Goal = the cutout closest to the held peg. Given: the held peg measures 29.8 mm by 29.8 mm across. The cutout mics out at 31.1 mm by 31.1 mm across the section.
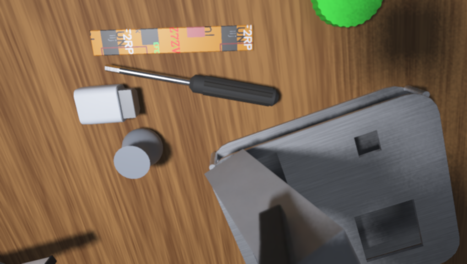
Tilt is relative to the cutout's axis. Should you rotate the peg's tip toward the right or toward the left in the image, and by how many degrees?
Toward the right, 17°
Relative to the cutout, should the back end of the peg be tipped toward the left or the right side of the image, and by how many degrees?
Toward the left side, 17 degrees
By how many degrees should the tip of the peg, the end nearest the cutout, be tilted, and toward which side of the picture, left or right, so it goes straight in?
17° to the right
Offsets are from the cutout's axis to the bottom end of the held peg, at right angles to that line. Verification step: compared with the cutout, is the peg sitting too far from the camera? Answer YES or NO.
NO
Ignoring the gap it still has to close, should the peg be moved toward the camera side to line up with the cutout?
No
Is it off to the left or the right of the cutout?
left
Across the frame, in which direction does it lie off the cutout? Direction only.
left
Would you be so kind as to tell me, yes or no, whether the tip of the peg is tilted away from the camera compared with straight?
Yes
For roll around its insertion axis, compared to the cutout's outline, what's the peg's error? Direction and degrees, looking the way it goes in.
Counterclockwise 8°
